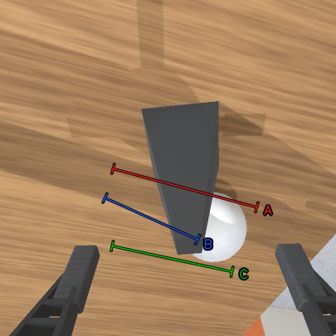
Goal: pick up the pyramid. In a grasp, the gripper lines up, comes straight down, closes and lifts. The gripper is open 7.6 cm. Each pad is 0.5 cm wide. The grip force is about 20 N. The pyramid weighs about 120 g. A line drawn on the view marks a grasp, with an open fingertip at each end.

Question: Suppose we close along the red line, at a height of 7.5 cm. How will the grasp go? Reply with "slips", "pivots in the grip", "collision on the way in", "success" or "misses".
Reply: slips
